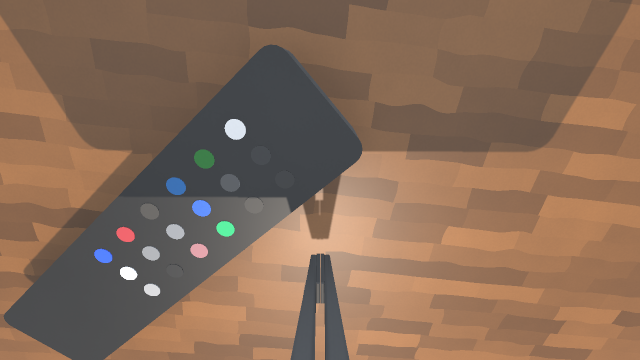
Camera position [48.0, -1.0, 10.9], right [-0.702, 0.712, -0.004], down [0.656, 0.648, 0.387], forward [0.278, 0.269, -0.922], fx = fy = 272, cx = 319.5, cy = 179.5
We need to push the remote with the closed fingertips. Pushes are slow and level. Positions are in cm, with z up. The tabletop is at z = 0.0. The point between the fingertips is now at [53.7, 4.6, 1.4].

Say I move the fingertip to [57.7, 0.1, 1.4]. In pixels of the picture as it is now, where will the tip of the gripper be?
[182, 255]

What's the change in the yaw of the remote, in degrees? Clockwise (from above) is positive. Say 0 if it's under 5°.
0

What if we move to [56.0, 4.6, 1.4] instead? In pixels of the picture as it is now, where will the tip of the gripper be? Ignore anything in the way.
[286, 290]
